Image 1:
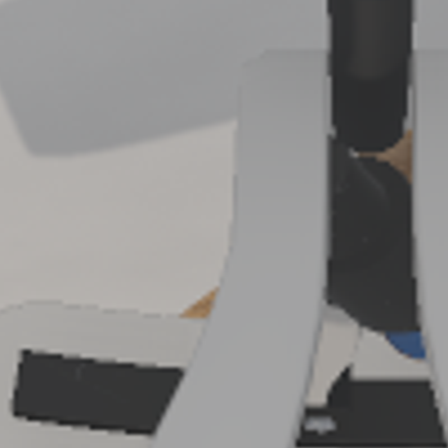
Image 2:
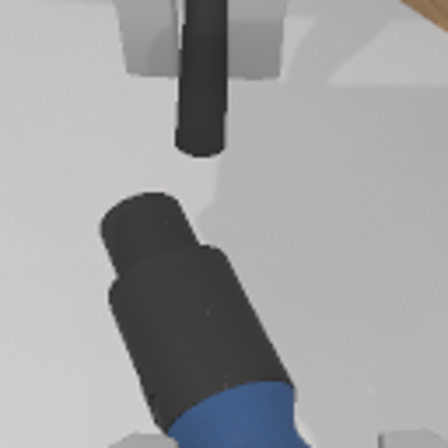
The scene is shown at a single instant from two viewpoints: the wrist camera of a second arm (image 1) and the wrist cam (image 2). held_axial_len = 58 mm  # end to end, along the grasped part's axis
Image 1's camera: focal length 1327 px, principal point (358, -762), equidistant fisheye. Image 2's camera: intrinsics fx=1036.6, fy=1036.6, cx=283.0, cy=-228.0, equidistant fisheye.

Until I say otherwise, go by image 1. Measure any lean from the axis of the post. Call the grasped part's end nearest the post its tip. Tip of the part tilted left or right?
Left
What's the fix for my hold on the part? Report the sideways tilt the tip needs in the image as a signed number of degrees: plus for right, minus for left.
23°
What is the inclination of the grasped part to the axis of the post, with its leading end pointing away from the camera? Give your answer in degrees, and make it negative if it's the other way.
+8
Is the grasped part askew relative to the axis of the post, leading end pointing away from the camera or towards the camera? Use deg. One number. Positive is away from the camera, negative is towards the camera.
+8
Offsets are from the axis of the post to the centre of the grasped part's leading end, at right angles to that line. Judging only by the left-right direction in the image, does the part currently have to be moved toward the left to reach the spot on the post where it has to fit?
No
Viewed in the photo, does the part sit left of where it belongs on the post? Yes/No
Yes
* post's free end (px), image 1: (369, 123)
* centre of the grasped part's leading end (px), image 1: (295, 171)
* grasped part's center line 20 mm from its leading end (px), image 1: (371, 245)
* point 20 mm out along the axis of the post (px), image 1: (368, 194)
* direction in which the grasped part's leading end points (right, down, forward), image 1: [-0.39, -0.86, -0.33]
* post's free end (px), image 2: (200, 143)
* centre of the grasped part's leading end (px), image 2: (139, 219)
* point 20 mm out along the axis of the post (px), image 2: (194, 271)
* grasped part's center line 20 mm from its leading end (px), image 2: (195, 342)
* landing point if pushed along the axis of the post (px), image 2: (146, 141)
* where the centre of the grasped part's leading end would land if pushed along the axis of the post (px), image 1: (291, 124)
